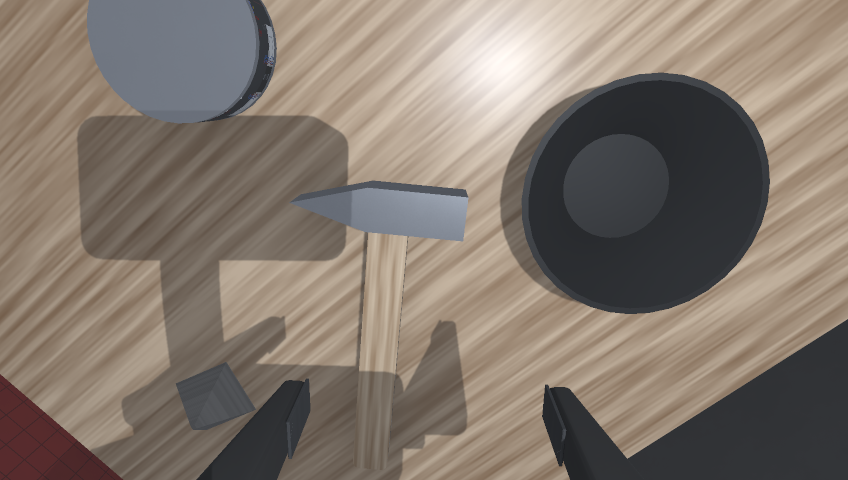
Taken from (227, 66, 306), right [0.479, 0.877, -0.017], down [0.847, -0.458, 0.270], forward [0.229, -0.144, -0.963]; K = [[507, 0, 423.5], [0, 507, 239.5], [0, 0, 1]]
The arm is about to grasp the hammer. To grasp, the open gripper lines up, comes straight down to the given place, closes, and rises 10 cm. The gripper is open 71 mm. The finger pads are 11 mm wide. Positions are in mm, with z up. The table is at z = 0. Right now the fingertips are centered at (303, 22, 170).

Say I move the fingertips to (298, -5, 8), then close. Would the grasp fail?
No.

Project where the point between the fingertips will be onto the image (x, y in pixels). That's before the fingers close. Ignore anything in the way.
(386, 259)

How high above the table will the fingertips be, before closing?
8 mm
